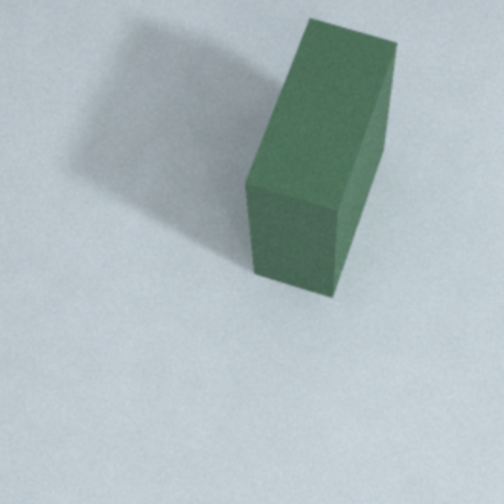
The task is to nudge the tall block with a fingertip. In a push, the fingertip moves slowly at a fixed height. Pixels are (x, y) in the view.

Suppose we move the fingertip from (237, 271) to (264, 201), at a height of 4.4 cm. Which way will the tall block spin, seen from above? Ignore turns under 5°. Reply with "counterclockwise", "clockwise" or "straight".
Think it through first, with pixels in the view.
In the view, it goes mostly up.
The center of mass is at (321, 164). Projected to the push's height, it's at (322, 151).
The push's line passes left of the center of mass.
Pushing up, left of the center of mass, turns it clockwise.
Answer: clockwise
